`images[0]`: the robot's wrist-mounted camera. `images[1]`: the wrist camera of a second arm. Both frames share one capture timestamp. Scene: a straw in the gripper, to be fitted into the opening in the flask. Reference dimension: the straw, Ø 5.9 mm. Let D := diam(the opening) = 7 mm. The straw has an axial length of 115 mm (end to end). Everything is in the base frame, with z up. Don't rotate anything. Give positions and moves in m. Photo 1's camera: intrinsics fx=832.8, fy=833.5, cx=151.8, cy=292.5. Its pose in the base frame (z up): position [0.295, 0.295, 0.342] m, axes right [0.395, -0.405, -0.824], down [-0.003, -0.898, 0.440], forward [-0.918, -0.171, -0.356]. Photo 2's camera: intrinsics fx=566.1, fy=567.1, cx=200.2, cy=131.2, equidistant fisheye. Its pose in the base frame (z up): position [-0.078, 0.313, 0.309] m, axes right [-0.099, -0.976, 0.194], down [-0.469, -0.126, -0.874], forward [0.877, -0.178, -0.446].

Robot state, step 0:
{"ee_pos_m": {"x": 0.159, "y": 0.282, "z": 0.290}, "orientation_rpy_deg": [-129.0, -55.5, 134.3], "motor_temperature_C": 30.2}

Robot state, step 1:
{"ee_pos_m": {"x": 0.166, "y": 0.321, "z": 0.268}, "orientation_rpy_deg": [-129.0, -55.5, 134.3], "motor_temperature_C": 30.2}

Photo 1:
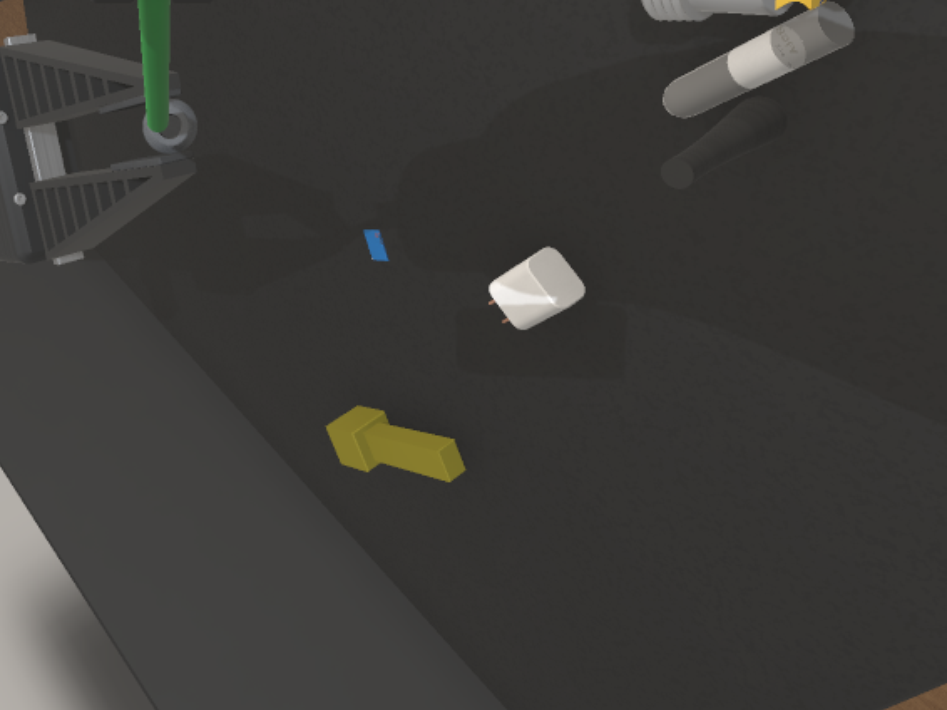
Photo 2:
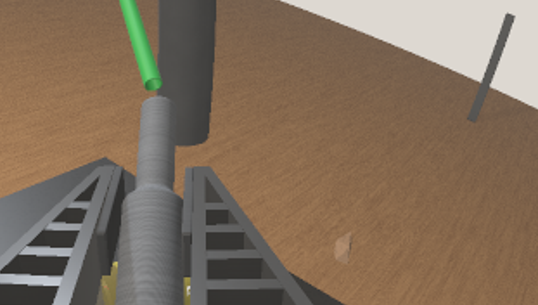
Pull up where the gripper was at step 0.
{"x": 0.159, "y": 0.282, "z": 0.290}

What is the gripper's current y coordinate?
0.321 m

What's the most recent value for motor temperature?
30.2 C

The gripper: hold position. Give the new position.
{"x": 0.166, "y": 0.321, "z": 0.268}

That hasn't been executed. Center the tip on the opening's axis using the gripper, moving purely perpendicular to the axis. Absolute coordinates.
{"x": 0.167, "y": 0.318, "z": 0.266}
